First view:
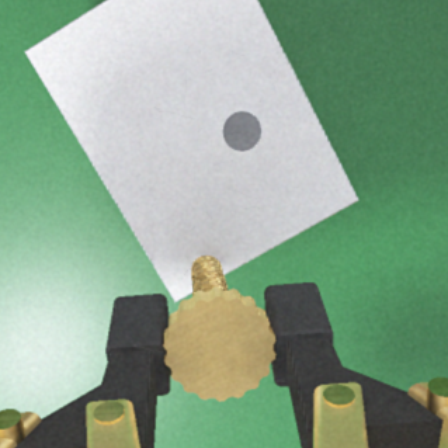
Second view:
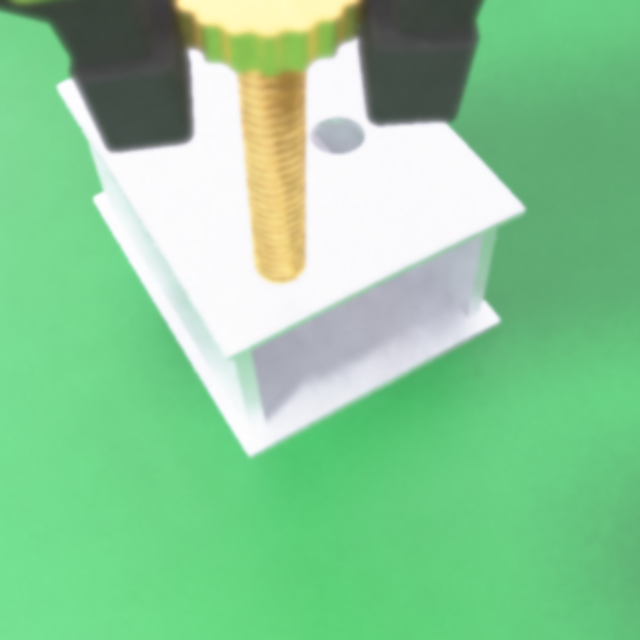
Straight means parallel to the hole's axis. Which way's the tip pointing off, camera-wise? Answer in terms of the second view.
Away from the camera.
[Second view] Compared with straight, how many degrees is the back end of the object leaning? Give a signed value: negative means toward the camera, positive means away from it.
-4°
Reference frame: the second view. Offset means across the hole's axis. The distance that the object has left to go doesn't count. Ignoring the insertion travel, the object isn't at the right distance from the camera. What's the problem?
It's too close to the camera.
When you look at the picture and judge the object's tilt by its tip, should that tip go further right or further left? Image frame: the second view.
The tip should go further right.
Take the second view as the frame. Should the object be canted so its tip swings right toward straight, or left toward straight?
Right
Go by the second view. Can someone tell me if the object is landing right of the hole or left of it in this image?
It's landing left of it.
